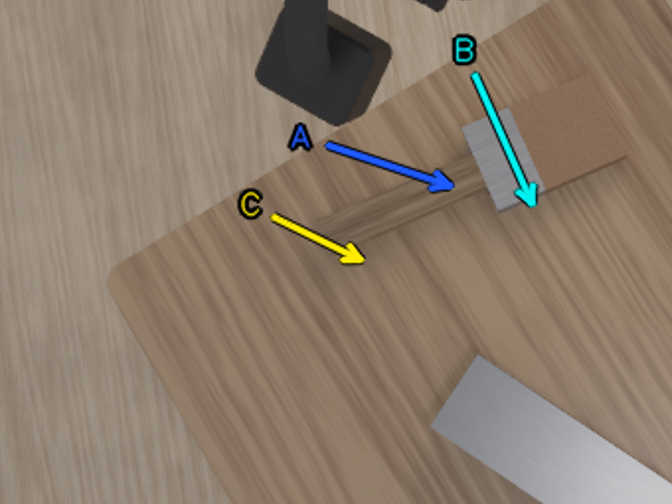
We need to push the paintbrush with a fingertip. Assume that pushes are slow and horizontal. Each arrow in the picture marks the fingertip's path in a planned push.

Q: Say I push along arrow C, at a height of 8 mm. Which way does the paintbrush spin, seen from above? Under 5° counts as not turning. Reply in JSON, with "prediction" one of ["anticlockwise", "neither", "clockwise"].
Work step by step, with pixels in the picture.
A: The push goes from (274, 217) to (360, 259).
In the picture, it goes mostly right.
The center of mass is at (490, 167).
The push's line passes below the center of mass.
Pushing right, below the center of mass, turns it counterclockwise.
Answer: {"prediction": "anticlockwise"}
